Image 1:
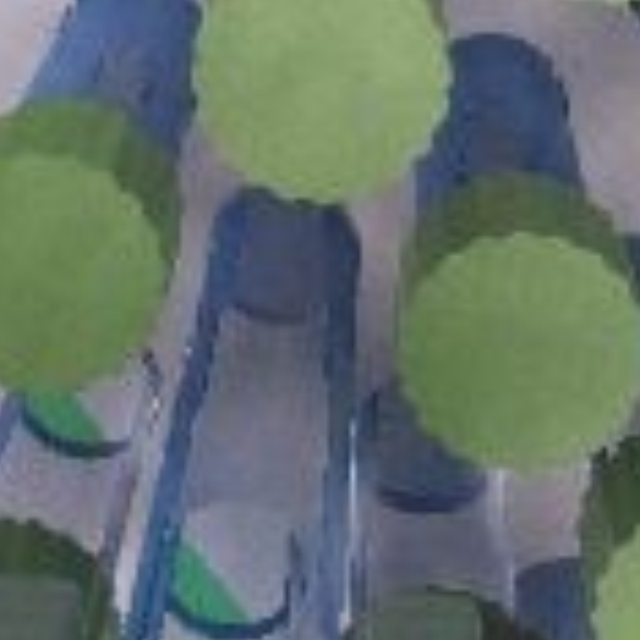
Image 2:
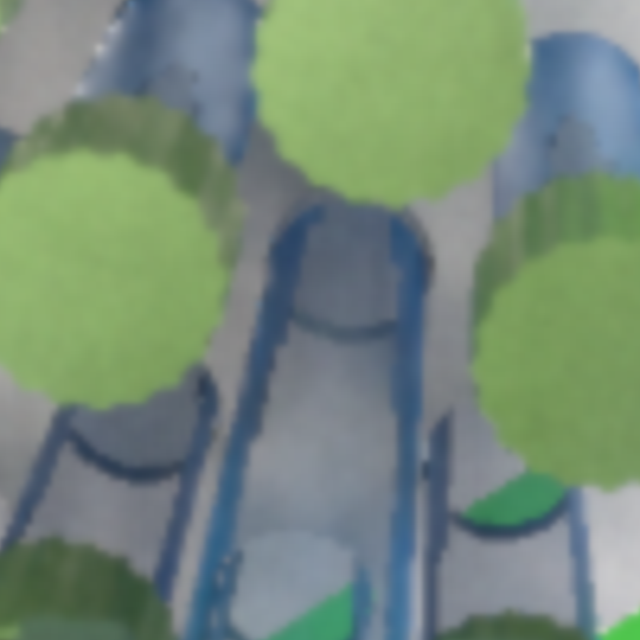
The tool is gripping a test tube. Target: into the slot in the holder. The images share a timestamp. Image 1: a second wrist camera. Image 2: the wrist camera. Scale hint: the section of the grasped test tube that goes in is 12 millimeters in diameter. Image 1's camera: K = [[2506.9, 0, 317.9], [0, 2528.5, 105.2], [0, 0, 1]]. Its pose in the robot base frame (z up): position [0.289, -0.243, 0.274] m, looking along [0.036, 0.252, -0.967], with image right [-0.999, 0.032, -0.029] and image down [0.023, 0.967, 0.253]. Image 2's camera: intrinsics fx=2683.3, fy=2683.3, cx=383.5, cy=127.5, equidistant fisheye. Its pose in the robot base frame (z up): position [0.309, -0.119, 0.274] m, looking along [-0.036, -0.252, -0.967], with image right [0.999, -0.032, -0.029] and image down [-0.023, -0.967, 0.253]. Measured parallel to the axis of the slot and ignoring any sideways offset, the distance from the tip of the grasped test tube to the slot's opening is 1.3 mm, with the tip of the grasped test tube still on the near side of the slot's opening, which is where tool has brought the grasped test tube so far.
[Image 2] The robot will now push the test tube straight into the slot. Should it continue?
Yes. It's lined up and straight, so push it straight in.
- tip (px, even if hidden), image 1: (284, 254)
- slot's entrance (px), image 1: (284, 251)
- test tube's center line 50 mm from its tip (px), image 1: (250, 507)
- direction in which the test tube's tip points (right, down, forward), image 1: [0.03, -0.25, 0.97]
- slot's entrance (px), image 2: (350, 264)
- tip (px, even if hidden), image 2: (348, 271)
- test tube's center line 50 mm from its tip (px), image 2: (312, 533)
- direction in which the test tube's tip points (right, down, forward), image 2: [0.03, -0.25, 0.97]
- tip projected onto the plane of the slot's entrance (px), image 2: (348, 266)
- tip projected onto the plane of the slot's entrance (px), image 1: (285, 249)

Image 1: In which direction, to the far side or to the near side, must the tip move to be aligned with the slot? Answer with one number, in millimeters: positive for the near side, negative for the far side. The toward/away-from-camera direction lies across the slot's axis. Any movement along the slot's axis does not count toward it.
-0.2
